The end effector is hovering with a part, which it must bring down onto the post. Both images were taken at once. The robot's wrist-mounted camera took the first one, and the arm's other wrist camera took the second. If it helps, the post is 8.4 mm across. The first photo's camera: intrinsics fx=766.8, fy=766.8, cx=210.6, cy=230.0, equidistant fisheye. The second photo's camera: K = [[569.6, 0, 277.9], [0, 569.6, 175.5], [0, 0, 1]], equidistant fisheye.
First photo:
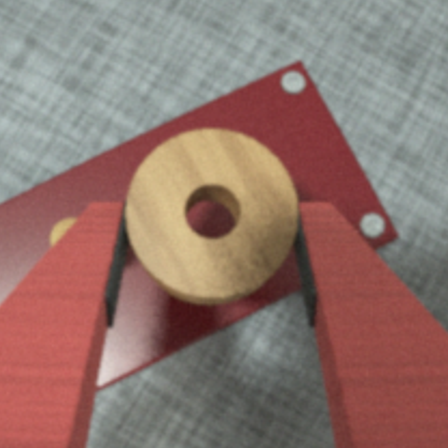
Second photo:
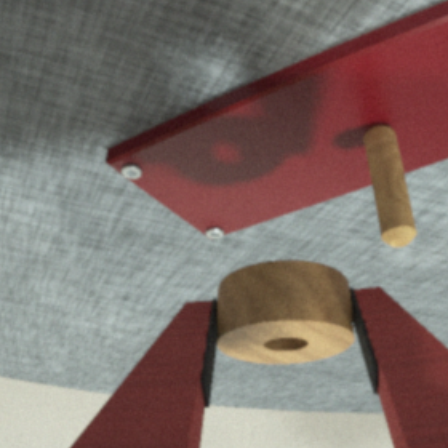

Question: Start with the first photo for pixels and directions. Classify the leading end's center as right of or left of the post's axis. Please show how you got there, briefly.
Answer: Leading end at (209, 226), post at (69, 237)
Gap along the axis ≈ 9.0 mm
Pushed straight on, it lands at (209, 234)
Its miss has a component of 140.2 px right
Scale that way ≈ 5.07 px/mm
Offset = 140.2 / 5.07 = 27.7 mm
So: Right
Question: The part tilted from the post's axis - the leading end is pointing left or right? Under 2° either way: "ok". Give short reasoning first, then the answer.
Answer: Leading end at (209, 226)
10 mm back along its center line: (211, 215)
If it were straight, that would be at (210, 215)
The difference has a component of 1.1 px right
At about 5.83 px/mm, that's 1.1 / 5.83 = 0.2 mm
Its back end leans asin(0.2 / 10) = 1° that way, so its leading end points left
So: ok
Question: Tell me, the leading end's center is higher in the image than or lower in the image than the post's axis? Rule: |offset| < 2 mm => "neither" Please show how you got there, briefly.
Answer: Leading end at (209, 226), post at (69, 237)
Gap along the axis ≈ 9.0 mm
Pushed straight on, it lands at (209, 234)
Its miss has a component of 3.0 px up in the image
Scale that way ≈ 5.02 px/mm
Offset = 3.0 / 5.02 = 0.6 mm
So: neither
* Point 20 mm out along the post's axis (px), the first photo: (50, 217)
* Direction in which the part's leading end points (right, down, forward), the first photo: [-0.03, 0.18, 0.98]
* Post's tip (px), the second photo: (400, 242)
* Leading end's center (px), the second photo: (283, 288)
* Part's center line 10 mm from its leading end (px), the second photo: (285, 330)
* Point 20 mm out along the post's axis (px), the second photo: (414, 323)
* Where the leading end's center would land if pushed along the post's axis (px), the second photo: (281, 252)
